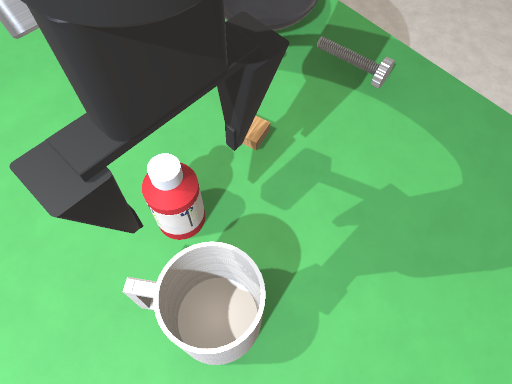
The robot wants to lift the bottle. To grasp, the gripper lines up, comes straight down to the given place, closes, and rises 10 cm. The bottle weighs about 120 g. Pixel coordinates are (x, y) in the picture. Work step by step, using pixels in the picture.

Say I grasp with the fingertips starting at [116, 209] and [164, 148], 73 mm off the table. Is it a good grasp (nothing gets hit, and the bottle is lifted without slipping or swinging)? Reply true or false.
Way in: clear.
The fingers overlap it by 2 mm from their tips.
They only catch its edge, so the first finger pushes it aside.
Answer: false
